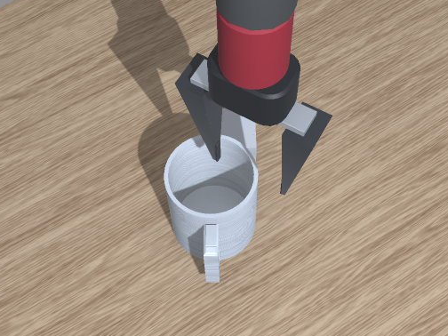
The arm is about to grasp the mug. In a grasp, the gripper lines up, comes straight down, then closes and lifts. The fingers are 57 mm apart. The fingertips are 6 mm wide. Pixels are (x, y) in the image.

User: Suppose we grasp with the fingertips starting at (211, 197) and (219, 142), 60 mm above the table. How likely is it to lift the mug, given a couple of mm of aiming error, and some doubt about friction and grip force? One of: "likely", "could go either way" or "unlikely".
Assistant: likely
